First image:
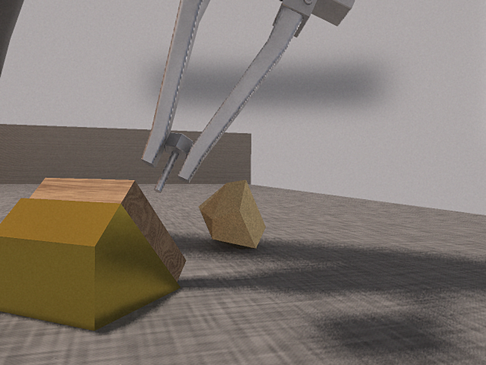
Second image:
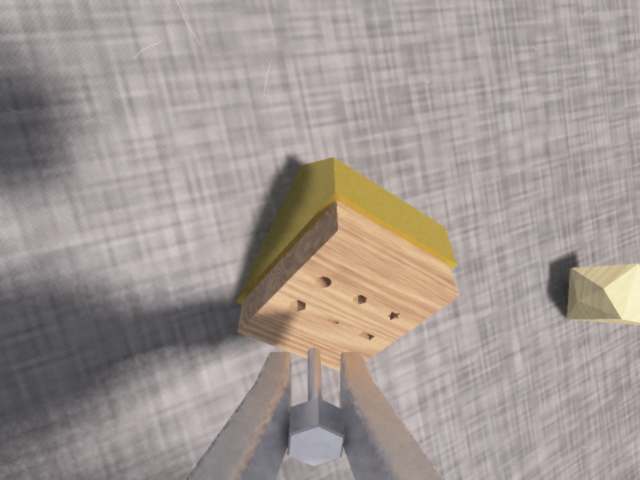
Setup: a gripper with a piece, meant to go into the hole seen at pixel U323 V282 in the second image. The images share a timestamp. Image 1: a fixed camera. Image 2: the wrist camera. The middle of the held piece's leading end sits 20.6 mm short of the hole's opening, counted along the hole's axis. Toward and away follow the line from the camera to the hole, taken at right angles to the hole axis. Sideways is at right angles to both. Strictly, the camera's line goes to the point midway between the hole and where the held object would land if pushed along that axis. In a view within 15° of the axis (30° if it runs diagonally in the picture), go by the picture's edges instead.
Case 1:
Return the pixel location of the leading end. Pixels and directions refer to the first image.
(157, 191)
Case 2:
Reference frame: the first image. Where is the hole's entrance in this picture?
(137, 210)
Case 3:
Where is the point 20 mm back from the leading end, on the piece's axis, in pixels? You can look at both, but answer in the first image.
(172, 159)
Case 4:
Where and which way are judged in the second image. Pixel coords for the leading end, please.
(313, 352)
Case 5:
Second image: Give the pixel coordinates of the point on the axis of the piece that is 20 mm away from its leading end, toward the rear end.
(314, 404)
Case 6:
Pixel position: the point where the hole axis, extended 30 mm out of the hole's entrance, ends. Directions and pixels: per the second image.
(324, 362)
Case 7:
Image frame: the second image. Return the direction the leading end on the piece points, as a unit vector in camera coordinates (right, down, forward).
[-0.03, -0.47, 0.88]
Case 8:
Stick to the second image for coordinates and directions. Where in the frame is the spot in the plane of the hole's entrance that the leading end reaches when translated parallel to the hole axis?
(314, 300)
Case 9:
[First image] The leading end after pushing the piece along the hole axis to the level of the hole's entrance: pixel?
(140, 222)
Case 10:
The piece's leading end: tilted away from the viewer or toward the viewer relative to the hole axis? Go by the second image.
away
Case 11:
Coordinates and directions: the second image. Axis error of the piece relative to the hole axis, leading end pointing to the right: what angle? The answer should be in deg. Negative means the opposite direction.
-1
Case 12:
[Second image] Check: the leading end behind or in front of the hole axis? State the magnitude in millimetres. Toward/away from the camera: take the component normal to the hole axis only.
behind, 9.6 mm
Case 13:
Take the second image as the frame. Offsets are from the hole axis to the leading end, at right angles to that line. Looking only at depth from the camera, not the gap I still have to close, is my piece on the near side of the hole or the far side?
It's on the far side.
